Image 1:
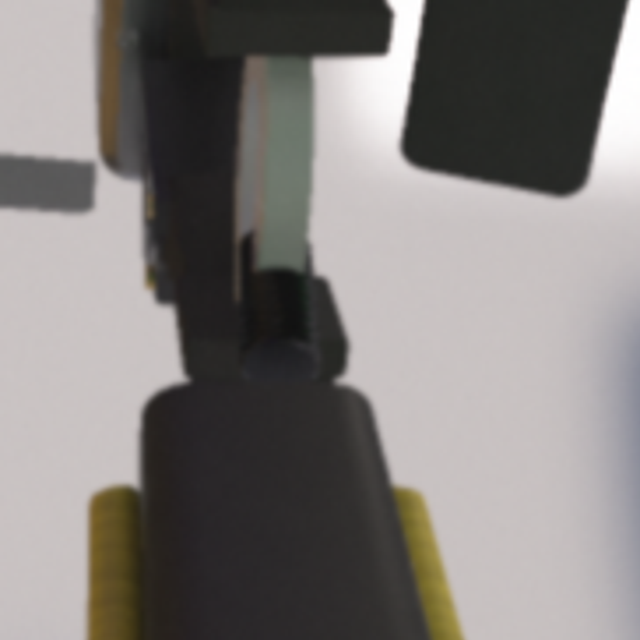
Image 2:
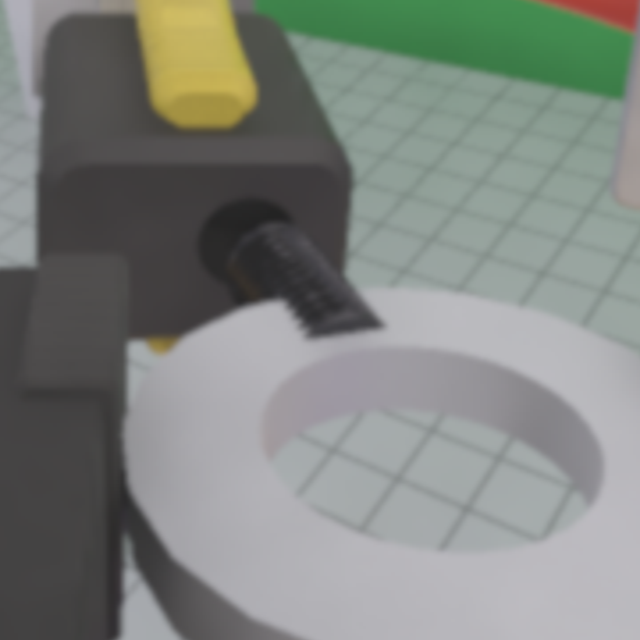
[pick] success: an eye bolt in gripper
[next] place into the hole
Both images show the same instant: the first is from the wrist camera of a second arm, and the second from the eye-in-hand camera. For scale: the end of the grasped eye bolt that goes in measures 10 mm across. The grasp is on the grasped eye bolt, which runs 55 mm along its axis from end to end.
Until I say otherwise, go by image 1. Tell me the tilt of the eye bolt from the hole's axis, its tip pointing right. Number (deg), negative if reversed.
-6
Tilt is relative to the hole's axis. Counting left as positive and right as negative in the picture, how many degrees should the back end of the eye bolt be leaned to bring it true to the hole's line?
6°
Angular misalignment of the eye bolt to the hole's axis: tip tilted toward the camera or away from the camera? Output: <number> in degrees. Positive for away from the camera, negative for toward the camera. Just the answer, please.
10
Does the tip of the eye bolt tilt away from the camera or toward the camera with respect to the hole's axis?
Away
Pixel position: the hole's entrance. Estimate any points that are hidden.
(258, 444)
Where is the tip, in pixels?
(280, 367)
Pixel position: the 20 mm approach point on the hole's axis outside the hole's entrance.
(241, 319)
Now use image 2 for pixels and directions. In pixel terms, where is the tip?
(271, 267)
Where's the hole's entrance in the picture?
(248, 243)
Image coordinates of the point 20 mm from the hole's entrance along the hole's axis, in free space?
(278, 352)
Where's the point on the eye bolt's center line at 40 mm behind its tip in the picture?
(472, 533)
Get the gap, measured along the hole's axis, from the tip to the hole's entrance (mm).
11.3 mm
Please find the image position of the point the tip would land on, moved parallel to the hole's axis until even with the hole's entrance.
(254, 212)
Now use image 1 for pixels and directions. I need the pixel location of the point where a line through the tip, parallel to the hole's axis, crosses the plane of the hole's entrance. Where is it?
(292, 440)
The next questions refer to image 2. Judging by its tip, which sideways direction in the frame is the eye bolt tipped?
Left
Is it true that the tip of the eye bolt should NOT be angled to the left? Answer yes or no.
yes
